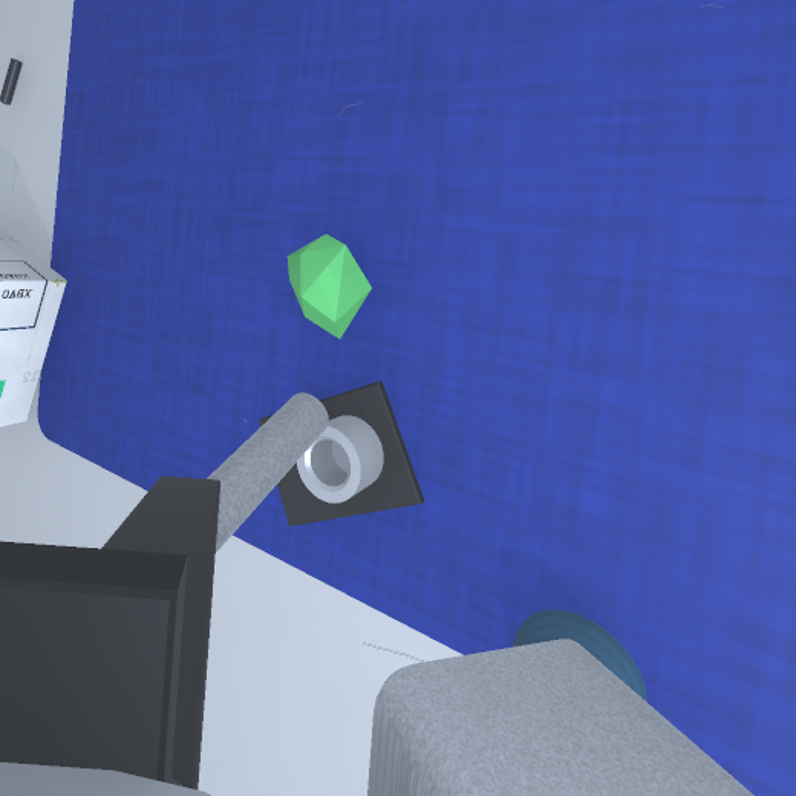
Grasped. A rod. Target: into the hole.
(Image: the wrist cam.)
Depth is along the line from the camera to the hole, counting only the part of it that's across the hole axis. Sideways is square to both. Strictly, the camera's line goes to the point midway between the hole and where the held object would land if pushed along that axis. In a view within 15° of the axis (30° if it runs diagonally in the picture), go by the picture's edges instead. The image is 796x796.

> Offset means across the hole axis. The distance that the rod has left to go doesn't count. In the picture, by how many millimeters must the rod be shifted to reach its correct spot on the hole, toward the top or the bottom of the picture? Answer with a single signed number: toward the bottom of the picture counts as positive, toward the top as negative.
+16.9 mm

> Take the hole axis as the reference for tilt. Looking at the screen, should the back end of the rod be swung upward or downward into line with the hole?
upward

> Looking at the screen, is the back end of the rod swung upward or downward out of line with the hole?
downward
